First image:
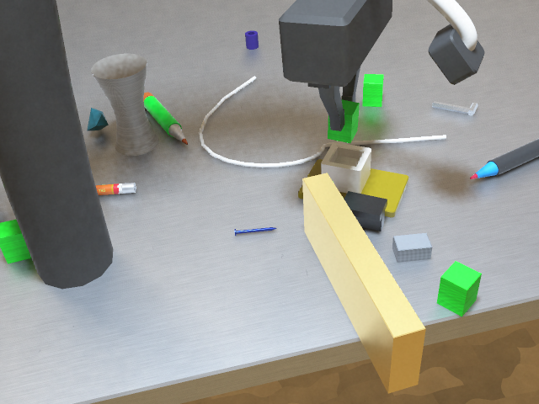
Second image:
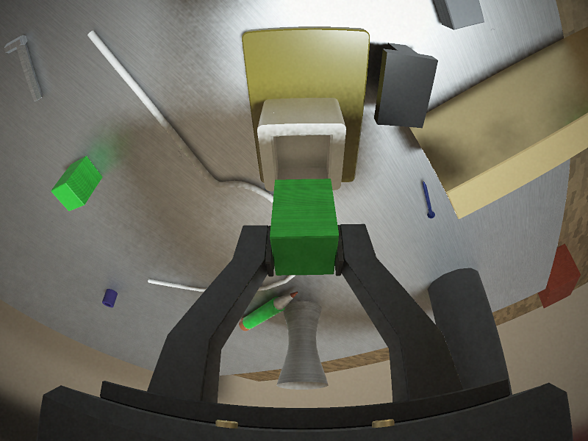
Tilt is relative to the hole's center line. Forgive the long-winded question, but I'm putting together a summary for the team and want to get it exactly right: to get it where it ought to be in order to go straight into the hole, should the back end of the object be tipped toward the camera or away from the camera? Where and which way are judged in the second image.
Away

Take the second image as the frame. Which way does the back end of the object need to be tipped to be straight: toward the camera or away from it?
The back end needs to be tipped away from the camera.

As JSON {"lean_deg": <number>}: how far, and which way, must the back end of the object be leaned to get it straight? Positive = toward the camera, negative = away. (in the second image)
{"lean_deg": -2}

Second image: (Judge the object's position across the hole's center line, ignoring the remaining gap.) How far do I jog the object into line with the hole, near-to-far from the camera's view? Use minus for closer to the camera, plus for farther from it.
-4.3 mm

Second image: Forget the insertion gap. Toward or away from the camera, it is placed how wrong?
Too far away from the camera

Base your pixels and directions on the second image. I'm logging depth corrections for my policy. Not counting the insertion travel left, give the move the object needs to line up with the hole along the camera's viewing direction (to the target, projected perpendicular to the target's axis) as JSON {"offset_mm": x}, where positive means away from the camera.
{"offset_mm": -4.3}
